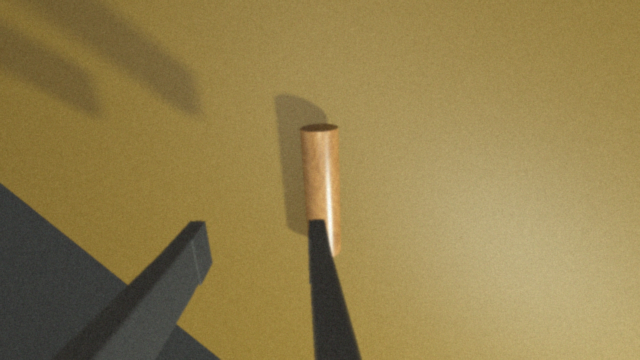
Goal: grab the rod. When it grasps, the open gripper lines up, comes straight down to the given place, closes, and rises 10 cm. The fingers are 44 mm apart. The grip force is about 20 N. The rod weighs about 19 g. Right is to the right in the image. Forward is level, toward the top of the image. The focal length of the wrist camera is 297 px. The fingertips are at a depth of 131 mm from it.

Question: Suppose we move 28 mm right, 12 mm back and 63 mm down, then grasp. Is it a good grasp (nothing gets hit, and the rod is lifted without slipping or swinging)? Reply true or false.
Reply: true

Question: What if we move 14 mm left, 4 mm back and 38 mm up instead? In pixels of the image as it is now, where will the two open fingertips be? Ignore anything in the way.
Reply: (130, 319) and (265, 318)

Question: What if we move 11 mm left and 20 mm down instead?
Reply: (201, 219) and (289, 218)
